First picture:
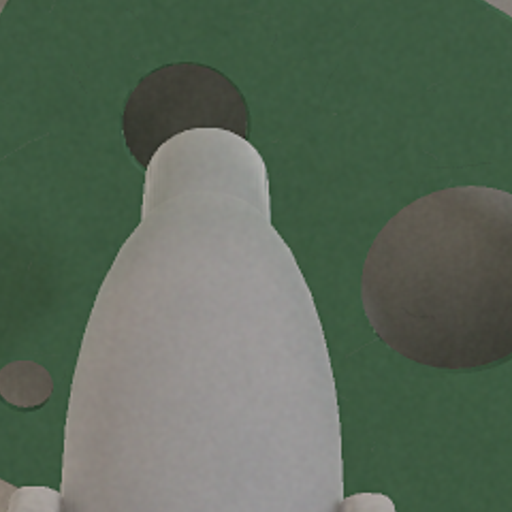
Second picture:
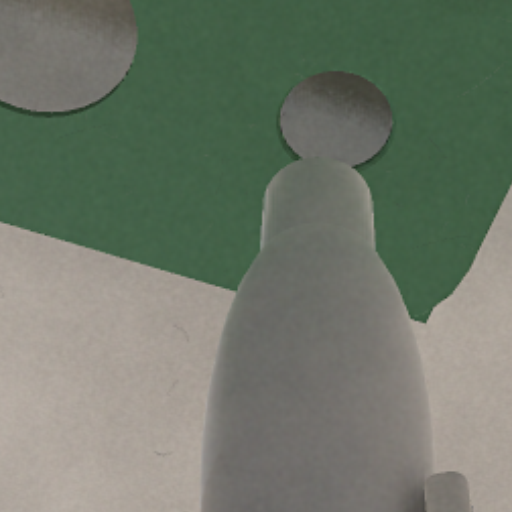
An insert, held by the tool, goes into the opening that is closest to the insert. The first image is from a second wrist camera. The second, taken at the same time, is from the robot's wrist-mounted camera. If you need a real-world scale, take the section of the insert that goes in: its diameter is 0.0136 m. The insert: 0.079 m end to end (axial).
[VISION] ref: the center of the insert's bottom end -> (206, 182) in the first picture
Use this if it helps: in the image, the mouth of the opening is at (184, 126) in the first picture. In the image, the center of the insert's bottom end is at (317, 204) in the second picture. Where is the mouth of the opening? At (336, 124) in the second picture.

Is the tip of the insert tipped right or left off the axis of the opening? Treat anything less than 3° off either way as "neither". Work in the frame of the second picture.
neither
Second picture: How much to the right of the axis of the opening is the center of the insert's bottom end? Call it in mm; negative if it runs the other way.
-2.0
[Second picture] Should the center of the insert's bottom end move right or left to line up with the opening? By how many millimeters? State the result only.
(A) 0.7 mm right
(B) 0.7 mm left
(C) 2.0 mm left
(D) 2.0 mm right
D
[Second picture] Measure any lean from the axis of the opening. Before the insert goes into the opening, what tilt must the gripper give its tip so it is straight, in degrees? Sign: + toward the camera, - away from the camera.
+4°
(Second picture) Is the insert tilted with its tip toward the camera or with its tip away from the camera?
It's tilted 4° with its tip away from the camera.
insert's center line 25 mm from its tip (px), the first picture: (204, 286)
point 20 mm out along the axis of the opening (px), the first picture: (188, 180)
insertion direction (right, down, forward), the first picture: [0.00, -0.38, 0.93]
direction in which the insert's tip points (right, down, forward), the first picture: [0.04, -0.44, 0.90]
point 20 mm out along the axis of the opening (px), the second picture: (334, 201)
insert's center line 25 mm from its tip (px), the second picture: (317, 307)
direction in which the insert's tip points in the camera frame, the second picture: [0.00, -0.54, 0.84]
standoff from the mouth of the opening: 20.4 mm
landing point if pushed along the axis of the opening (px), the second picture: (321, 125)
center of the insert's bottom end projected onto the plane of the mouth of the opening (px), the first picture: (201, 127)
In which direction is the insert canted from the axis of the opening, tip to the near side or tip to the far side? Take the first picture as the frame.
near side
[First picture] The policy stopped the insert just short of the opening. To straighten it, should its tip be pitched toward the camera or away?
Its tip should be pitched away from the camera.
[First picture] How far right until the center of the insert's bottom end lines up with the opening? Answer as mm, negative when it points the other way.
-2.0
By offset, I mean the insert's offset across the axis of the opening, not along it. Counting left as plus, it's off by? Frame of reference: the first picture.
-2.0 mm
